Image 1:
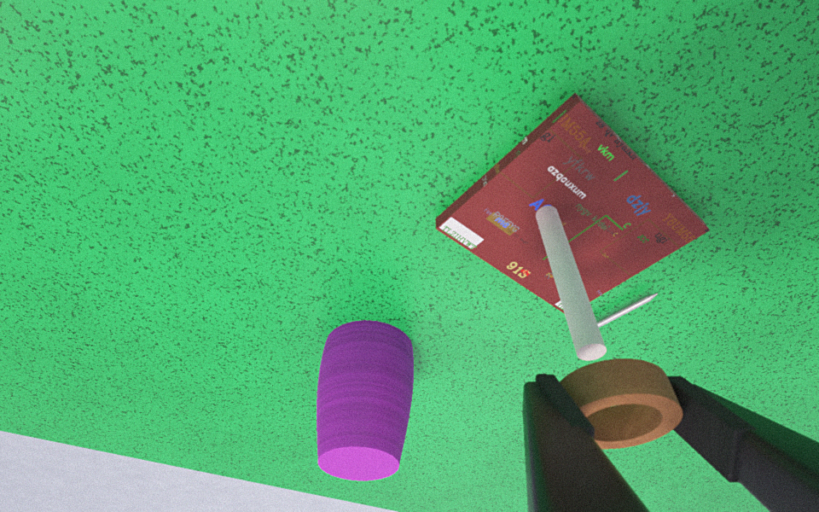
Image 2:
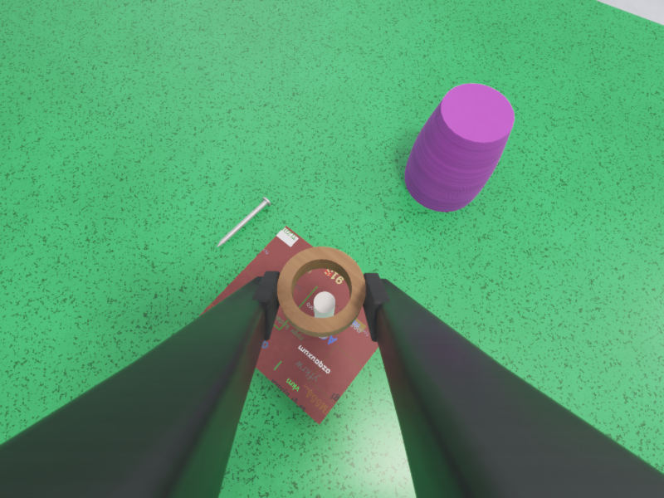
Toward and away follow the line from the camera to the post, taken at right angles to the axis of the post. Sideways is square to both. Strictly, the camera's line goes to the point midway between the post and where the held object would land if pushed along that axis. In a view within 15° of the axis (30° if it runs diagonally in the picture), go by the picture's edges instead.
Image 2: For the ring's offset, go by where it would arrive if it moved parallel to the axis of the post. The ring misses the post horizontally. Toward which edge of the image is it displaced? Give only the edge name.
left
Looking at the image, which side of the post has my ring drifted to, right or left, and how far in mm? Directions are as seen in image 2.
Left, 1.2 mm
